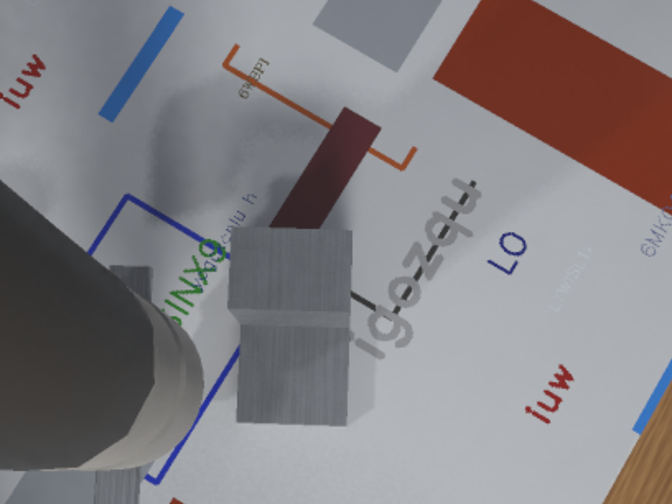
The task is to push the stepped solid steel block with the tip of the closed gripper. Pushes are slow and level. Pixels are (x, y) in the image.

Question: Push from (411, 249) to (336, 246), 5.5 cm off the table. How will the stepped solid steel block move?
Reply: It slides, and turns counterclockwise by about 10° (seen from above).

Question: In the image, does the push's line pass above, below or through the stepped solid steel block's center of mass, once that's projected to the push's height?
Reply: Above it

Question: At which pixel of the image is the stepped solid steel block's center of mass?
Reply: (294, 304)

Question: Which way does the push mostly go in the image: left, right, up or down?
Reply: left
